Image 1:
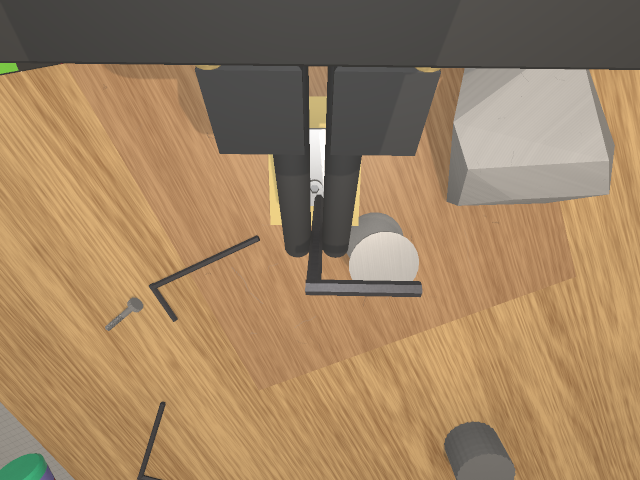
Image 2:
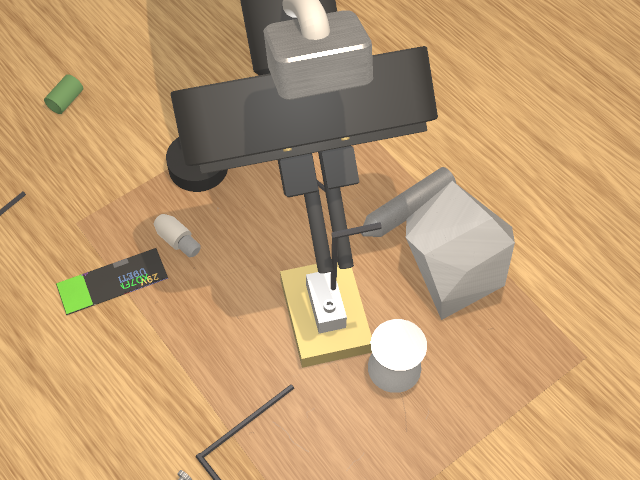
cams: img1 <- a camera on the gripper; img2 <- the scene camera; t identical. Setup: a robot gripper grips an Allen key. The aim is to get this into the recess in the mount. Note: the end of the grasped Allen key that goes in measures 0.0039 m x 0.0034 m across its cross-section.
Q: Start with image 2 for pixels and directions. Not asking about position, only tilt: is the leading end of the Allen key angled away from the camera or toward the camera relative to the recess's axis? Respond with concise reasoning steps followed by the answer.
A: If it were straight, the Allen key would be seen about 27° from end-on
It's seen about 23° from end-on
Its rear end leans 27 - 23 = 4° toward the camera, so its leading end points away from the camera
=> Away

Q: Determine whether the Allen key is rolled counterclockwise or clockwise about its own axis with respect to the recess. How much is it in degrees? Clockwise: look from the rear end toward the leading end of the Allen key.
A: Unclear from this view: probably between 21° clockwise and 9° counterclockwise. A closer look or another angle would help.

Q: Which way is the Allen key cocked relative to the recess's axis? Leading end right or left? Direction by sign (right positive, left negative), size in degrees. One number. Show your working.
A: Leading end at (333, 288)
50 mm back along its center line: (334, 254)
If it were straight, that would be at (334, 249)
The difference has a component of 0.0 px left
At about 1.69 px/mm, that's 0.0 / 1.69 = 0.0 mm
Its rear end leans asin(0.0 / 50) = 0° that way
=> 0
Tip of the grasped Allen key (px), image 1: (319, 198)
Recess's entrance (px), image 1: (314, 189)
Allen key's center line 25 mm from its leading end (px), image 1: (317, 217)
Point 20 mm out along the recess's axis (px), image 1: (314, 198)
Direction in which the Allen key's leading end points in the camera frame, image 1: [0.02, -0.40, 0.92]
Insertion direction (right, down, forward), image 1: [0.00, -0.33, 0.94]
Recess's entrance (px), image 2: (329, 304)
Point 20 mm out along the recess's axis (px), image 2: (330, 290)
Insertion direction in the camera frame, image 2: [-0.01, 0.50, 0.87]
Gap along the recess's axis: 21.5 mm
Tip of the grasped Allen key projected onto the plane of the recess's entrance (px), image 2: (332, 303)
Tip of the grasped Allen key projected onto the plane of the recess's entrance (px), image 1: (318, 188)

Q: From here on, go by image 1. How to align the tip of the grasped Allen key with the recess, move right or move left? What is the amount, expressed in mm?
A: 2.1 mm left

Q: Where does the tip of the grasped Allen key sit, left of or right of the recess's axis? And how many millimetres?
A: 2.1 mm right
